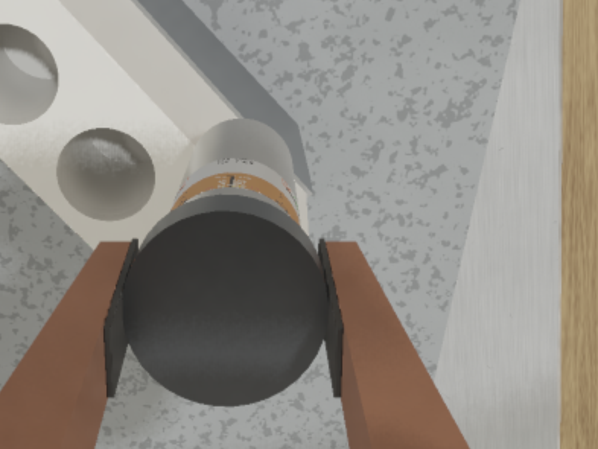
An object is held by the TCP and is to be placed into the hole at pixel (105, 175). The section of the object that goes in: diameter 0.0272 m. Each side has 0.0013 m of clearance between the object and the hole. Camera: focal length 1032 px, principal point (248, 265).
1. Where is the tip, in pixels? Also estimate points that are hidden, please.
(241, 169)
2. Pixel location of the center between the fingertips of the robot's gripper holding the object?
(228, 267)
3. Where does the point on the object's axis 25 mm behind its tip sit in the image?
(239, 189)
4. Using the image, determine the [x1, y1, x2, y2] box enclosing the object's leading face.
[195, 123, 287, 213]
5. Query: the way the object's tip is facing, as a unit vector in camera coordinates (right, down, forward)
[0.02, -0.28, 0.96]
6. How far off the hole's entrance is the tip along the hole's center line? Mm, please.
31.6 mm
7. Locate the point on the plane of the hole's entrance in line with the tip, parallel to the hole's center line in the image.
(245, 131)
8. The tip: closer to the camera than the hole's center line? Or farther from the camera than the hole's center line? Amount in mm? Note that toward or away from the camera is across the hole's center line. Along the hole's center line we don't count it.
25.5 mm closer
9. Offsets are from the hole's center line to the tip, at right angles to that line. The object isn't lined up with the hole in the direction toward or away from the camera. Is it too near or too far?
Too near
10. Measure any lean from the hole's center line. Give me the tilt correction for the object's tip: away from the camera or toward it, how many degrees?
Toward the camera, 9°
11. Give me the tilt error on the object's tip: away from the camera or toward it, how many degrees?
Away from the camera, 9°
